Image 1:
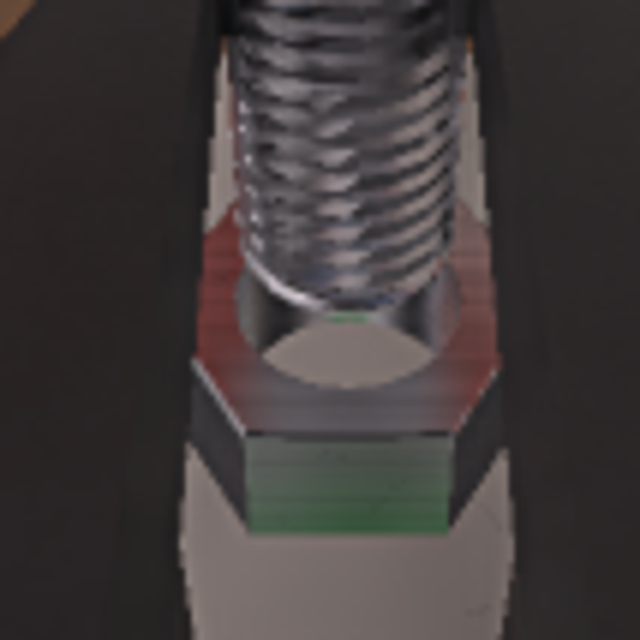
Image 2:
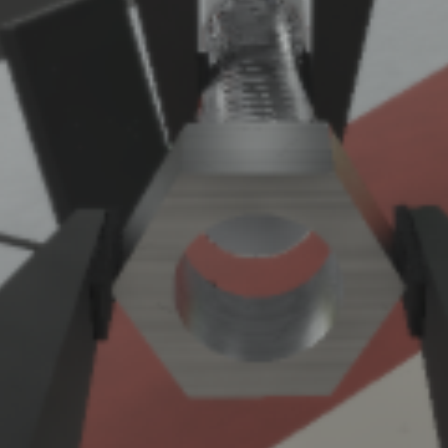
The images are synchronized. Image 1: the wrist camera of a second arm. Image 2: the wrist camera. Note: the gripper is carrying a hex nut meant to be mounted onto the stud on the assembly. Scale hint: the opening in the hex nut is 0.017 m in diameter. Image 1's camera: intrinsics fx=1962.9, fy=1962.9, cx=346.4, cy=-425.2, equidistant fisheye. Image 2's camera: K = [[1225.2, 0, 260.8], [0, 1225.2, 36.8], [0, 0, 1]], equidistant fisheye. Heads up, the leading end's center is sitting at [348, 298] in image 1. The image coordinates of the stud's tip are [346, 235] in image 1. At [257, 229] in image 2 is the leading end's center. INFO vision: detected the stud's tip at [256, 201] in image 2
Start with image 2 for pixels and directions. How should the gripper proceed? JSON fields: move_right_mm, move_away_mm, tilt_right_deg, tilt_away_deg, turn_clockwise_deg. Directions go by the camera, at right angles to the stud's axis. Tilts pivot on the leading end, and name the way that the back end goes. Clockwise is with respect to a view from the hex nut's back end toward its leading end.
{"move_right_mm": -0.1, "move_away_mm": 0.0, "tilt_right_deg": 0, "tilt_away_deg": 0, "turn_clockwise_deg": 0}
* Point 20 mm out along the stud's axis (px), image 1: [346, 395]
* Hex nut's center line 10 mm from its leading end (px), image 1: [348, 376]
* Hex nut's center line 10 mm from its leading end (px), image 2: [258, 273]
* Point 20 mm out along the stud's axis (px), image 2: [256, 286]
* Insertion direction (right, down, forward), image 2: [-0.01, -0.30, 0.95]
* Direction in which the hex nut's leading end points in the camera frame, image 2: [-0.01, -0.30, 0.95]
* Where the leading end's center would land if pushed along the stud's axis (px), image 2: [257, 201]
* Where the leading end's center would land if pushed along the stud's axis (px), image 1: [348, 235]
